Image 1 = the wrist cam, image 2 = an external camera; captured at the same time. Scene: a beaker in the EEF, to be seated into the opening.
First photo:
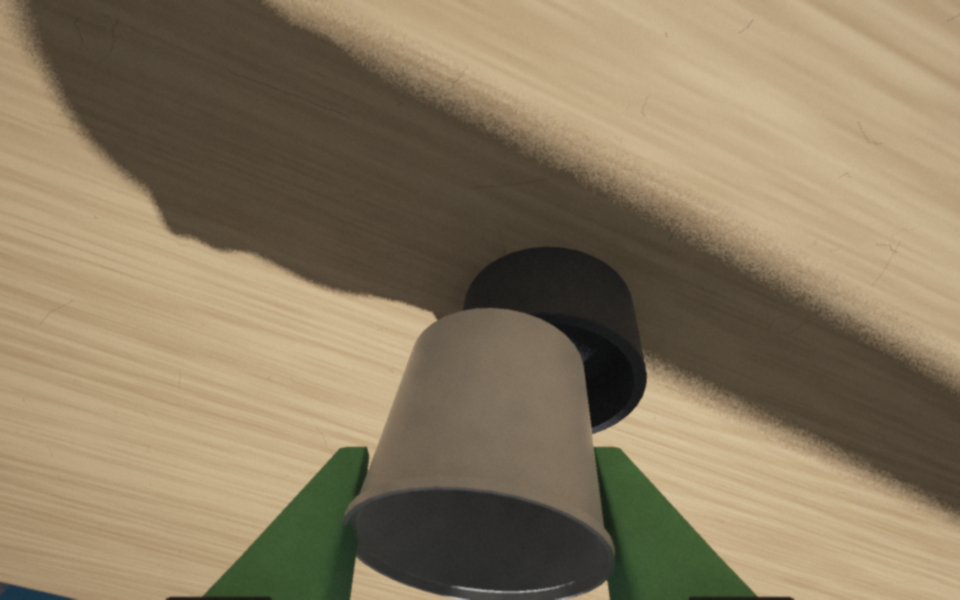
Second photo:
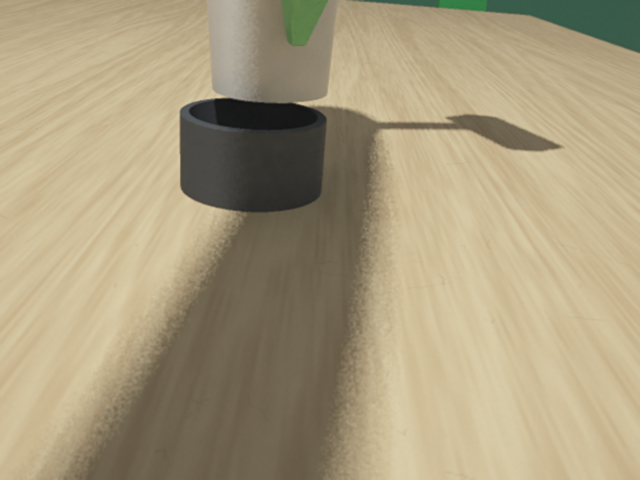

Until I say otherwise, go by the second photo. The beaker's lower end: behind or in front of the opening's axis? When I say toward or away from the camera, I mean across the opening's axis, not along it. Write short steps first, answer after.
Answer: The second photo: leading end at (270, 90), opening at (254, 113)
The first photo: leading end at (495, 371), opening at (546, 384)
Let g be the gap along the axis, d the offset away from the second photo's camera, and s the offset to the right in the second photo
s ≈ 6.0 mm
In the second photo it looks 9.7 mm out along the axis: 0.97 g + 0.23 d = 9.7
In the first photo it looks -13.8 mm across the axis (right is positive): -0.93 d + 0.38 s = -13.8
Solving: g = 5.9 mm, d = 17.3 mm
Answer: Behind

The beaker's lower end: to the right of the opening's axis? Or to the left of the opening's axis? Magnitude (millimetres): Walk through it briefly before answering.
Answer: Leading end at (270, 90), opening at (254, 113)
Gap along the axis ≈ 5.9 mm
Pushed straight in, it lands at (269, 104)
Its miss has a component of 15.1 px to the right
Scale that way ≈ 2.5 px/mm
Offset = 15.1 / 2.5 = 6.0 mm
Answer: 6.0 mm right

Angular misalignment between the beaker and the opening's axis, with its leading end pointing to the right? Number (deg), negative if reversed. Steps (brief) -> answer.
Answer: Leading end at (270, 90)
30 mm back along its center line: (272, 13)
If it were straight, that would be at (273, 13)
The difference has a component of 1.5 px to the left
At about 2.55 px/mm, that's 1.5 / 2.55 = 0.6 mm
Its tail end leans asin(0.6 / 30) = 1° that way, so its leading end points to the right
Answer: 1
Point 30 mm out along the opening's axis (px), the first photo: (546, 478)
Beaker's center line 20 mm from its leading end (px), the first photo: (488, 434)
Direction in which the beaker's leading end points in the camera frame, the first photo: [0.11, -0.66, 0.74]
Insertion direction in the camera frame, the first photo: [0.10, -0.65, 0.75]
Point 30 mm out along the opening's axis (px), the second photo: (257, 33)
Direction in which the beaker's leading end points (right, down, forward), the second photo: [-0.06, 0.91, 0.40]
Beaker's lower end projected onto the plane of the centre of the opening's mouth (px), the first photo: (497, 355)
